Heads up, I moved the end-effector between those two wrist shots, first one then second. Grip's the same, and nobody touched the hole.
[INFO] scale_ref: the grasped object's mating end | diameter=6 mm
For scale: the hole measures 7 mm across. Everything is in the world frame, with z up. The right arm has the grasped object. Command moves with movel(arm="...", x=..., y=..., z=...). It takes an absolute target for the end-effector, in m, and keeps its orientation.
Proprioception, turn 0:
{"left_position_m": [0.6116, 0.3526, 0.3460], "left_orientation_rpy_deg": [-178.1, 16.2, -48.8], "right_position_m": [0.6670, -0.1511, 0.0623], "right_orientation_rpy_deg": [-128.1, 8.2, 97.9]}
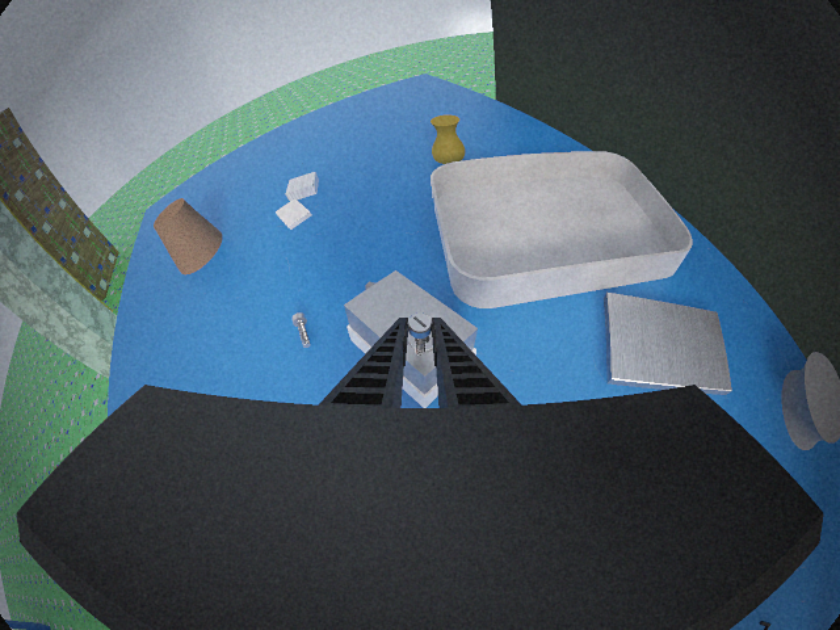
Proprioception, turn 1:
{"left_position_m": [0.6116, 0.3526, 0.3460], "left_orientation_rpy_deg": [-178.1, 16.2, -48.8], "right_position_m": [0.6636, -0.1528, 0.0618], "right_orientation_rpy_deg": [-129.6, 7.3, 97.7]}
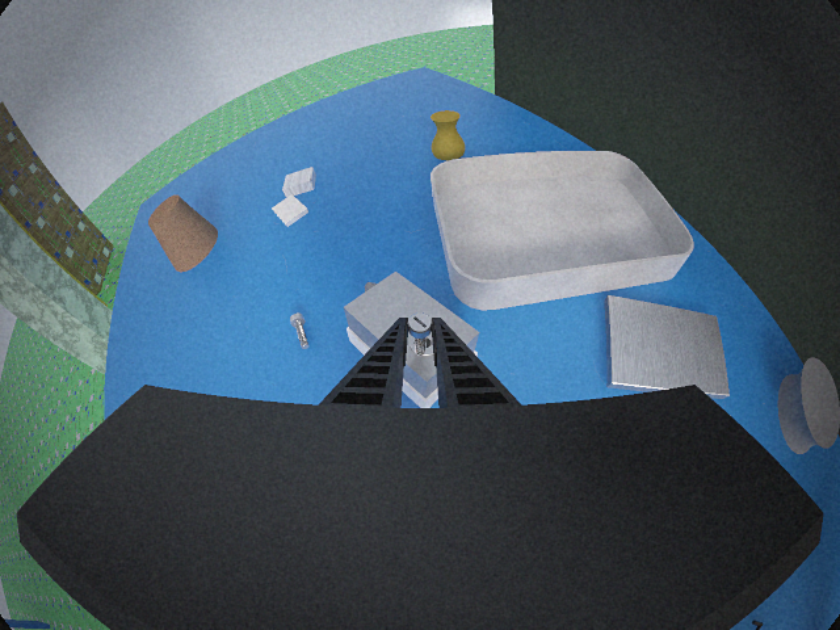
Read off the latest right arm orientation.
[-129.6, 7.3, 97.7]
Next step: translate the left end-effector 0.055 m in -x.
movel(arm="left", x=0.5566, y=0.3526, z=0.3460)
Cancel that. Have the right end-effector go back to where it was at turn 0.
movel(arm="right", x=0.6670, y=-0.1511, z=0.0623)
